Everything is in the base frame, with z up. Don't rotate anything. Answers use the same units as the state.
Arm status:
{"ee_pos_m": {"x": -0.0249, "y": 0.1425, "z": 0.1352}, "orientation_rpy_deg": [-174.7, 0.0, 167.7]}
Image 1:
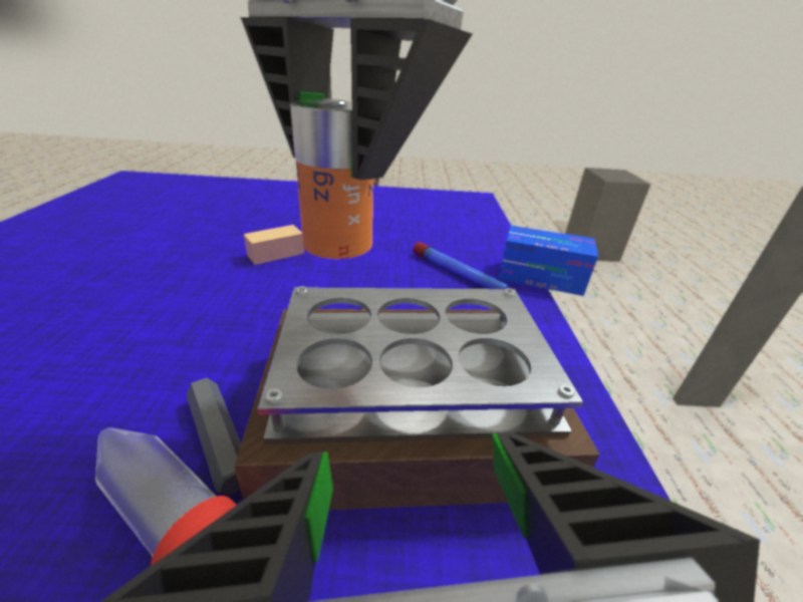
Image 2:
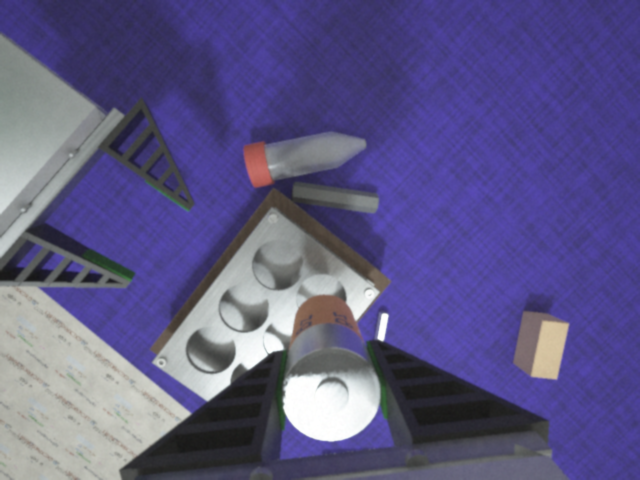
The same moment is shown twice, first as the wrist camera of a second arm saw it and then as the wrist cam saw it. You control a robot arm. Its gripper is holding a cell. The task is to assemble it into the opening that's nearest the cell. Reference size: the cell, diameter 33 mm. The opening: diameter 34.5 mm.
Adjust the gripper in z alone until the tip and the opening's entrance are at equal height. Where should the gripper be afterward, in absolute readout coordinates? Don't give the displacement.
{"x": -0.0249, "y": 0.1425, "z": 0.0938}
